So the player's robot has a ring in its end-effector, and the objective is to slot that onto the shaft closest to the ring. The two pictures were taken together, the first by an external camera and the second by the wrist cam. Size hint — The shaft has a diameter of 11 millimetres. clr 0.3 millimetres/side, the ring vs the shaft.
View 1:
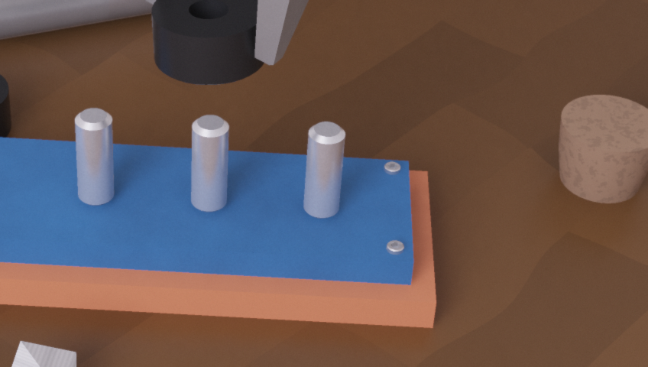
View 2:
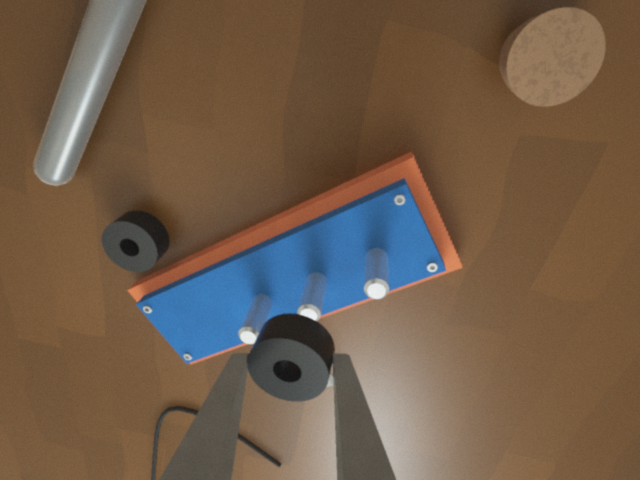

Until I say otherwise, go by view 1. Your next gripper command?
Tilt the ring's rear end 3° right and 2° toward the camera, pivoting on its leading end. Shift the ring 2.5 mm toward the camera. Then push it straight on.

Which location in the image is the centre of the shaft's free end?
[210, 122]

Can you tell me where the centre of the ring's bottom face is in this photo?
[210, 56]

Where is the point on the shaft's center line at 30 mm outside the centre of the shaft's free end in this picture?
[212, 36]

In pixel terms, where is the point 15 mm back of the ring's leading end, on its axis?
[208, 10]

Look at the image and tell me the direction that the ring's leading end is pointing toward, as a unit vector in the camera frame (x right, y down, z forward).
[-0.01, 0.82, 0.57]

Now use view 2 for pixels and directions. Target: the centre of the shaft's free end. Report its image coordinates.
[308, 315]

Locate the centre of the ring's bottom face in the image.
[296, 344]

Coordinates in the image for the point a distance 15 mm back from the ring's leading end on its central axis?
[287, 370]

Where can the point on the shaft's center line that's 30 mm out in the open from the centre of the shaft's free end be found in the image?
[297, 362]

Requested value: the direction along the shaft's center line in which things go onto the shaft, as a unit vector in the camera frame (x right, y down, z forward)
[0.13, -0.46, 0.88]

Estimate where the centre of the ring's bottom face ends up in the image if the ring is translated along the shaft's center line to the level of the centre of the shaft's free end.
[304, 312]

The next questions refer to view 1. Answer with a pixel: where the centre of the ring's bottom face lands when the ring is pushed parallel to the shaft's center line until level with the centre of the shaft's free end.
[209, 117]
